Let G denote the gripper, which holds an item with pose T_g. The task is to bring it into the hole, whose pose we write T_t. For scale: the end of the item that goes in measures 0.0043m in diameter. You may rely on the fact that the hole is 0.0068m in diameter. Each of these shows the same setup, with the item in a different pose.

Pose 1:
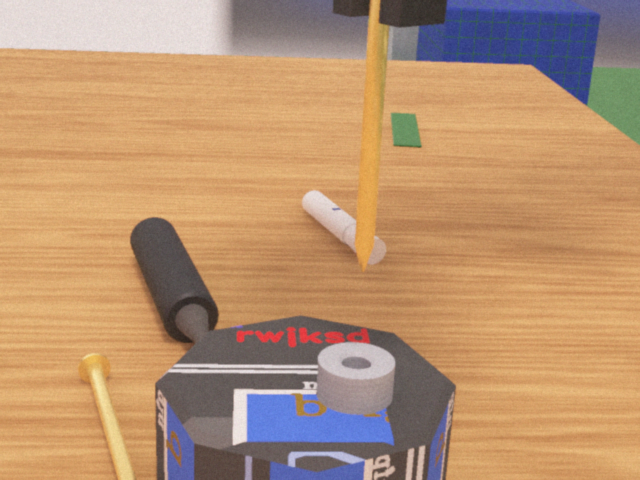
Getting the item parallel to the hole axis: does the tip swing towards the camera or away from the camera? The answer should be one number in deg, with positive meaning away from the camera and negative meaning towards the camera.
0.0
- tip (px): (362, 271)
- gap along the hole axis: 22 mm

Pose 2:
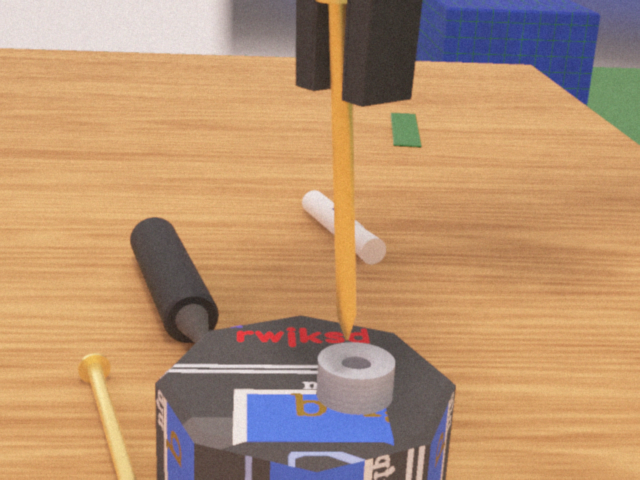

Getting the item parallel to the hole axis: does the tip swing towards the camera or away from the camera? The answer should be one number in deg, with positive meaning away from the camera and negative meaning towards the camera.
-5.5
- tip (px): (346, 339)
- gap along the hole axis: 10 mm

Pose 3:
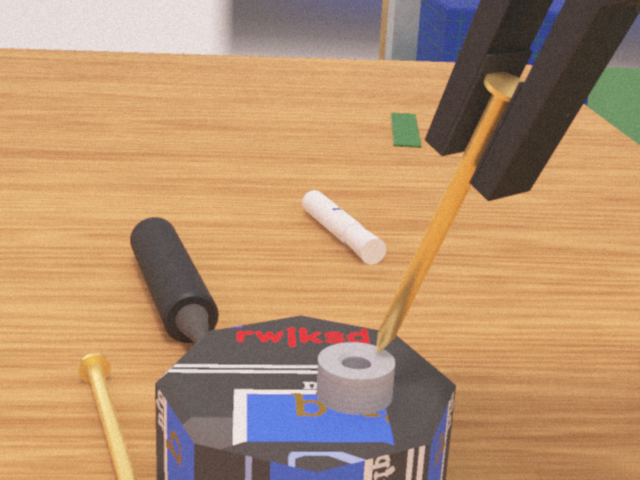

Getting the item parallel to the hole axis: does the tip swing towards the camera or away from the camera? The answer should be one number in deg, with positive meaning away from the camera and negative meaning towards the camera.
-16.8
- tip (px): (377, 352)
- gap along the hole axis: 0 mm

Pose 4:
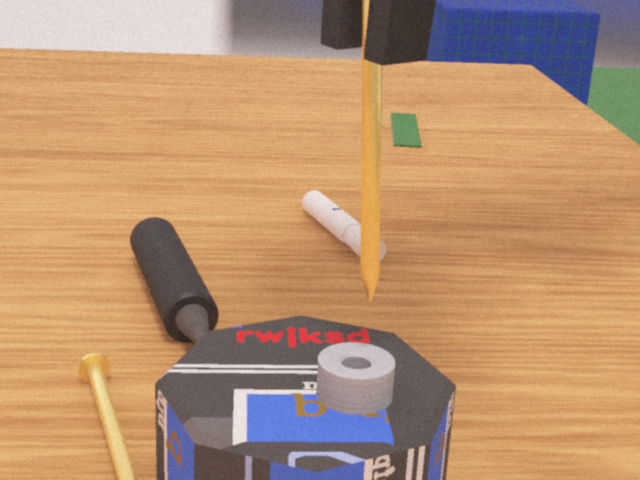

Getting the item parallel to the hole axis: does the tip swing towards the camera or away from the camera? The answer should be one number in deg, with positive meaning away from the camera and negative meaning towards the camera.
2.9
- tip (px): (369, 301)
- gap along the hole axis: 14 mm

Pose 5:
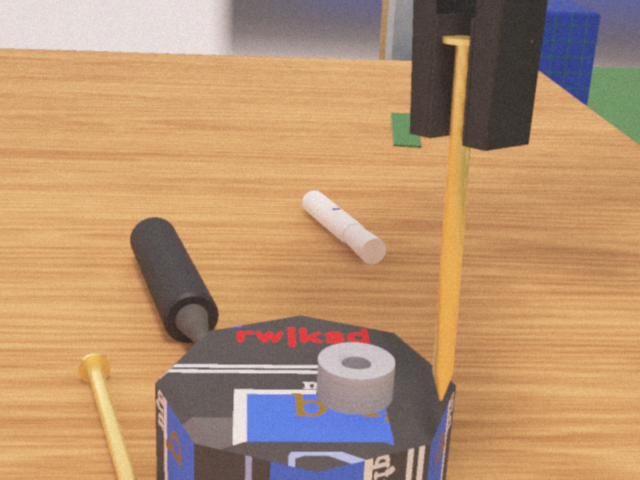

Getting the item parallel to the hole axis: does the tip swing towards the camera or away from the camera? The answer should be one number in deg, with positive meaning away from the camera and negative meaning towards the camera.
4.3
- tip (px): (440, 399)
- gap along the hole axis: 2 mm

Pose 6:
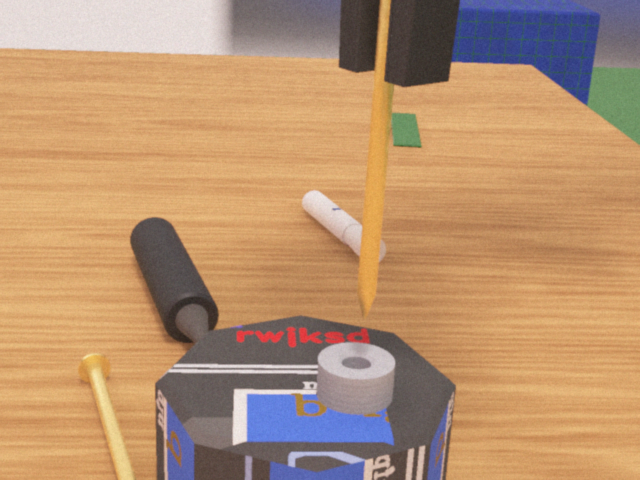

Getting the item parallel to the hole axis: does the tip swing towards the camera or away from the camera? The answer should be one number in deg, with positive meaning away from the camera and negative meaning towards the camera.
-0.4
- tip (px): (364, 318)
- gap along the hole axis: 11 mm

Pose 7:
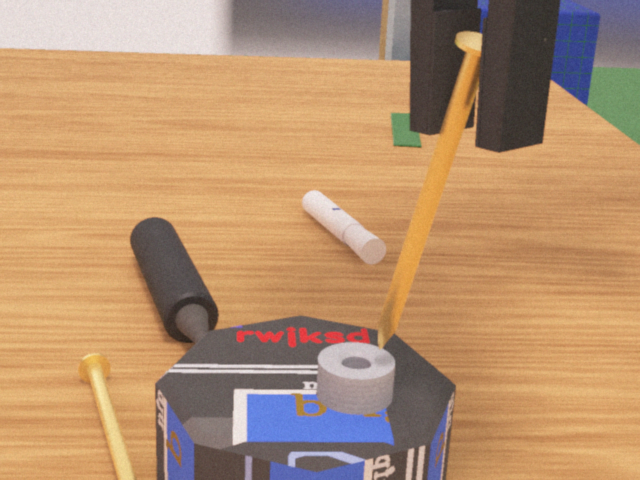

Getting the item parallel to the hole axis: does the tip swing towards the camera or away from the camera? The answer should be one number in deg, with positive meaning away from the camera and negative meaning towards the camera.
-11.0
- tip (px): (379, 348)
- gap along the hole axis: 5 mm

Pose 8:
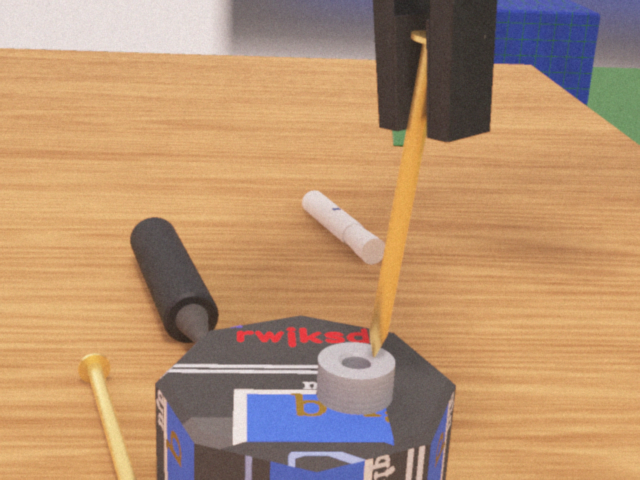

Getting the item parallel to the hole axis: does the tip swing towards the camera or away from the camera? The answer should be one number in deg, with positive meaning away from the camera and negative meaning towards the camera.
-1.5
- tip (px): (373, 356)
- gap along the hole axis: 0 mm
